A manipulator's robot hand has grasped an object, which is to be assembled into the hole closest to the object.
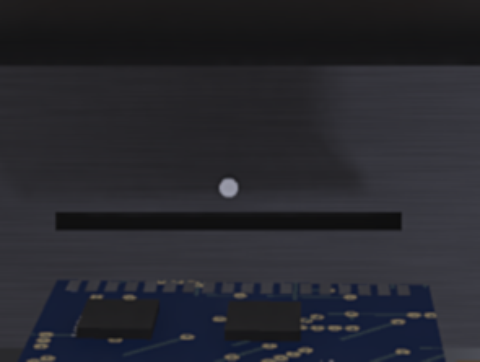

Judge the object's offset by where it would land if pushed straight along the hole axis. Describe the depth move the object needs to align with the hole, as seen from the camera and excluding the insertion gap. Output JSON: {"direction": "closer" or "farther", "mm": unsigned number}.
{"direction": "closer", "mm": 2.7}
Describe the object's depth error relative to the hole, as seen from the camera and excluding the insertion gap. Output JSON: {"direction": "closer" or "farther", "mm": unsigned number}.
{"direction": "farther", "mm": 2.7}
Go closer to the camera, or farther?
Closer.
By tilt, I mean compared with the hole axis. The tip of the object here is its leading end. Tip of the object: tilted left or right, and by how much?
Right by 3°
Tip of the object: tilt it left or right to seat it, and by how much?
Left by 3°
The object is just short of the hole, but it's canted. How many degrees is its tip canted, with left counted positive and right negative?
-3°
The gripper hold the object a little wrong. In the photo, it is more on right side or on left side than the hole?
Right side
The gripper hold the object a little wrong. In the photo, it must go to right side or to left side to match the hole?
Left side
